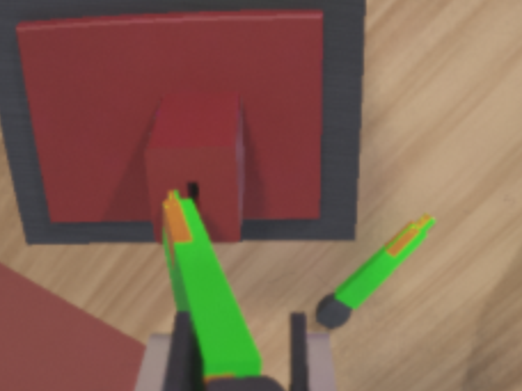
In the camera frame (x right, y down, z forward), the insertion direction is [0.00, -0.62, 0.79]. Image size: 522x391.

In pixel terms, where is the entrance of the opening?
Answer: (193, 197)
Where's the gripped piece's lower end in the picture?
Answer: (172, 206)
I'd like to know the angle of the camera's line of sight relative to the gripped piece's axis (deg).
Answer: 24.0 deg
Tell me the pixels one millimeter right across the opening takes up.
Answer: 7.0
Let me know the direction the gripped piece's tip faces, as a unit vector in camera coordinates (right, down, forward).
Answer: [-0.23, -0.48, 0.85]
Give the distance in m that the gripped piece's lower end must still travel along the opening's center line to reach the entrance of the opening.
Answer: 0.0015 m
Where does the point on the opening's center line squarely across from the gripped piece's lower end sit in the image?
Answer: (192, 202)
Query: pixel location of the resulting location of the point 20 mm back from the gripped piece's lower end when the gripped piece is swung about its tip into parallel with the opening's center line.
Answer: (154, 295)
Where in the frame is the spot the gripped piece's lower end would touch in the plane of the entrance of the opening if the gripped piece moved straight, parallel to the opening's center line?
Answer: (173, 201)
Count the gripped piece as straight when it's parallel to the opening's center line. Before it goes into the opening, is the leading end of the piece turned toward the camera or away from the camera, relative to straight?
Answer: away
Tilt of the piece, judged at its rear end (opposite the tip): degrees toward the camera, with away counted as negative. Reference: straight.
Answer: 11.6°
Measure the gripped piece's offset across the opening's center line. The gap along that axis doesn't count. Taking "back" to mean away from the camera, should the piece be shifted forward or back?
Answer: forward
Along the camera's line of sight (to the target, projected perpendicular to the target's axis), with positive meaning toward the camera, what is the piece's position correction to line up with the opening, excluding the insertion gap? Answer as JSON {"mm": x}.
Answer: {"mm": 1.2}
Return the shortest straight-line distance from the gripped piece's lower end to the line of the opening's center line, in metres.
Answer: 0.0030 m
